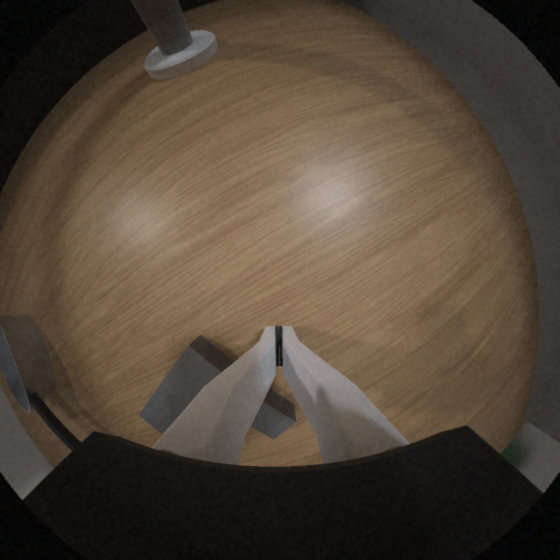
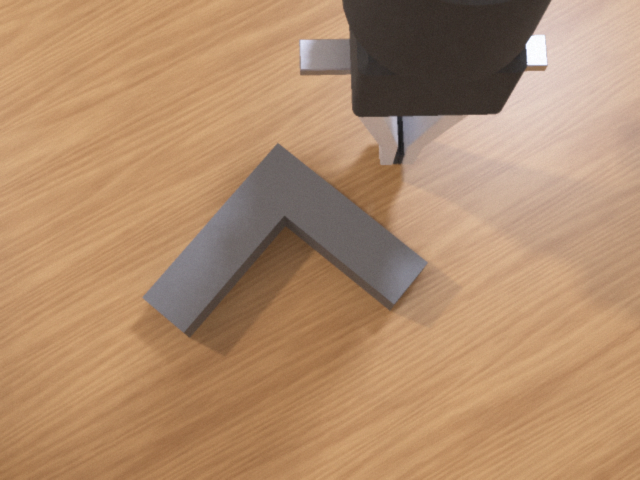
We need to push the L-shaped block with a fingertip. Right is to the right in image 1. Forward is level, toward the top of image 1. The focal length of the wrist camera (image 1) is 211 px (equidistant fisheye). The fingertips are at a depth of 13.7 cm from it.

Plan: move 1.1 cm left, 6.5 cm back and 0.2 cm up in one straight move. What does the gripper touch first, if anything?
The L-shaped block
